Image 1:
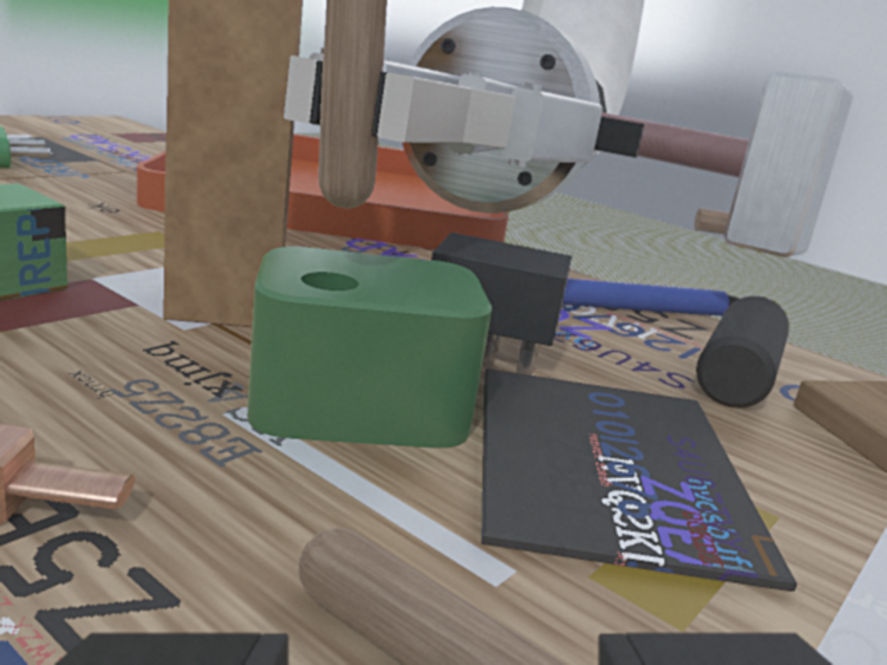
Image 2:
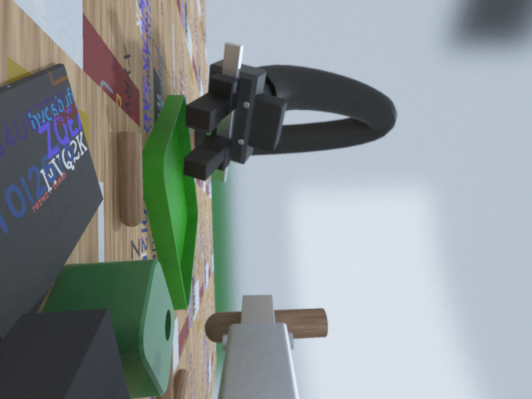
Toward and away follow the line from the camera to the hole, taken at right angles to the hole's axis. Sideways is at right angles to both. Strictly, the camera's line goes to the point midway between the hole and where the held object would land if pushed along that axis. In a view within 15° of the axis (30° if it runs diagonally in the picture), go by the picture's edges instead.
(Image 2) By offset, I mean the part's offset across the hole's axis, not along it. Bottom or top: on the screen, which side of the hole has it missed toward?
bottom
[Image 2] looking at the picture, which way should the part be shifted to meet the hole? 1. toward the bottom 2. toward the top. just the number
2
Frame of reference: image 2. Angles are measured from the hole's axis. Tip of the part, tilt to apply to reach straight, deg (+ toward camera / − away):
-2°
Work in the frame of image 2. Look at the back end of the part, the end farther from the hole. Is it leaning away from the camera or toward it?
Away
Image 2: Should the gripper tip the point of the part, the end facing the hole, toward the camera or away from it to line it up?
Away from it
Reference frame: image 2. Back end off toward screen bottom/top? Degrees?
Toward screen bottom, 2°
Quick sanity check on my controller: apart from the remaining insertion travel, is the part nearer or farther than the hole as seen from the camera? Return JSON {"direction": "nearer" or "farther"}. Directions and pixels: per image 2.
{"direction": "nearer"}
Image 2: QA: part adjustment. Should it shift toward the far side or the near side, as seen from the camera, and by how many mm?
Far side, 3.3 mm
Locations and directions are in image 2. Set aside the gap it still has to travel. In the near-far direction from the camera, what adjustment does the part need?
Move it farther from the camera.
